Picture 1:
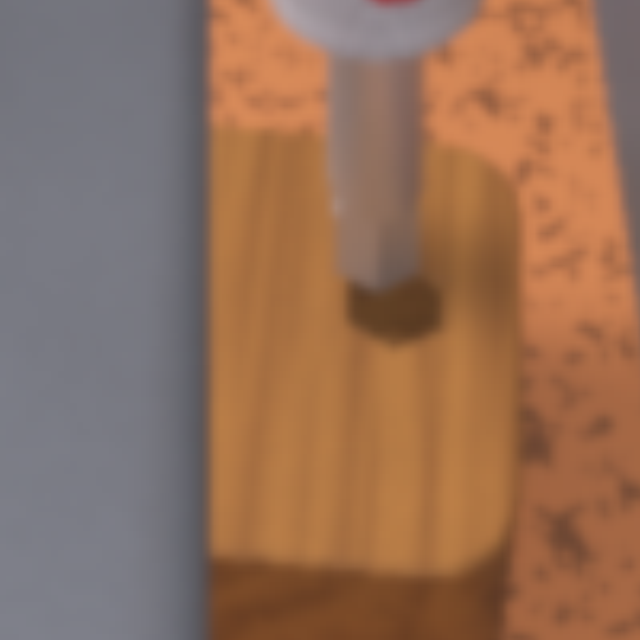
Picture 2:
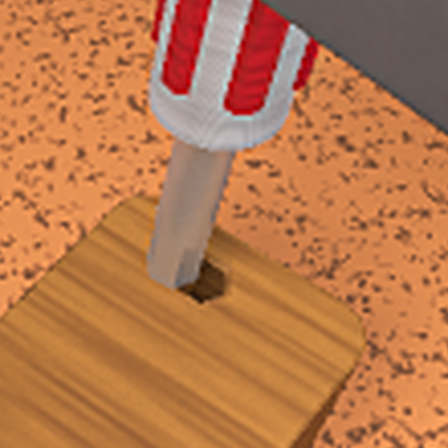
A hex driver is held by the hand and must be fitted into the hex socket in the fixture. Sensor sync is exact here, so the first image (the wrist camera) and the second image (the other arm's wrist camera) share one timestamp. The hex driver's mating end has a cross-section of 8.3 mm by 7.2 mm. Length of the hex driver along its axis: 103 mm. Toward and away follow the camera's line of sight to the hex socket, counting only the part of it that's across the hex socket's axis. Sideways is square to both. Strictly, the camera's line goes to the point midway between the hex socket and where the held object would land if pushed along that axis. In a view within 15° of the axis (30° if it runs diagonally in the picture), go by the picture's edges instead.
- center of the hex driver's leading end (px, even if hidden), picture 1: x=376, y=256
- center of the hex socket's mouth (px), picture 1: x=398, y=300
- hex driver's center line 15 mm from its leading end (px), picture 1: x=376, y=143
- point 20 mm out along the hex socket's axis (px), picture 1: x=409, y=147
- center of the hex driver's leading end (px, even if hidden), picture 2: x=171, y=269
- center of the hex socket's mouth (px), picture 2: x=201, y=276
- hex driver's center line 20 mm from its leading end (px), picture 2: x=195, y=179
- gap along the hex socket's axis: 0 mm
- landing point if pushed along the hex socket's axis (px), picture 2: x=170, y=270
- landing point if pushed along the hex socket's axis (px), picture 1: x=376, y=258
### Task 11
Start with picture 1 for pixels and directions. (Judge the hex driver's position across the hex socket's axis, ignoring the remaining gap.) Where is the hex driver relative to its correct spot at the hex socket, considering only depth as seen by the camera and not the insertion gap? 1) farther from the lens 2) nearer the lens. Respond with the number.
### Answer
1
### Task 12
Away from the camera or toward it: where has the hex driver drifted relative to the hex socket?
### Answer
Away from it
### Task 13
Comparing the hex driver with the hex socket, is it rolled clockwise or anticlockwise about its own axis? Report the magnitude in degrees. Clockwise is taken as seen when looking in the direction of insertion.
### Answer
6 degrees anticlockwise
